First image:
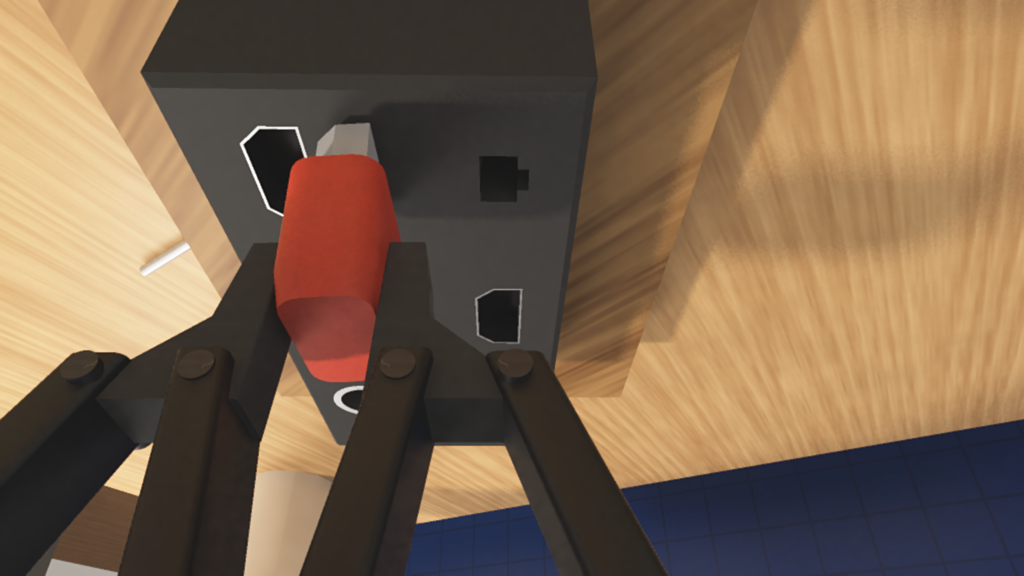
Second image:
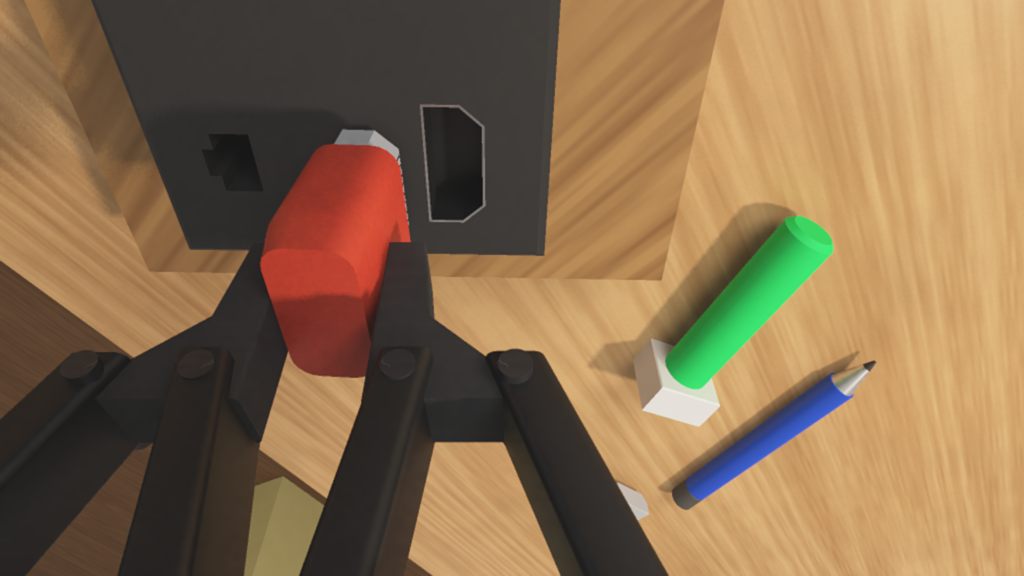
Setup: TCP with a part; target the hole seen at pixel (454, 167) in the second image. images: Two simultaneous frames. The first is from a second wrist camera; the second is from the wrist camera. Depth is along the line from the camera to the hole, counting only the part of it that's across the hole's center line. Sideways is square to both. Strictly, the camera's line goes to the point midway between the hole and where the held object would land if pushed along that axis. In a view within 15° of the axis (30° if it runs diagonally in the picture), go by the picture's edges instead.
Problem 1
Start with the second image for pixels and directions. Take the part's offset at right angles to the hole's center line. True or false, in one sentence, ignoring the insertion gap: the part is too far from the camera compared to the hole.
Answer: True, it is too far from the camera.

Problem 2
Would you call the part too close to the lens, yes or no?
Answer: No

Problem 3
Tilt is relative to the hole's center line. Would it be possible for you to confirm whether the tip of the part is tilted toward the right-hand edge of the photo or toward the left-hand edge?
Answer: It is tilted toward the right-hand edge.

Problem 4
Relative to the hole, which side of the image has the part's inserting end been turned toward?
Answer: Right

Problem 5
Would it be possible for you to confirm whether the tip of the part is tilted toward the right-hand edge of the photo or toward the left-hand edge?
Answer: It is tilted toward the right-hand edge.

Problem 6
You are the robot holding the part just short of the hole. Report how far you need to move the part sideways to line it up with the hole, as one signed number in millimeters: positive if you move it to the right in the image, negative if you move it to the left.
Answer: +13 mm
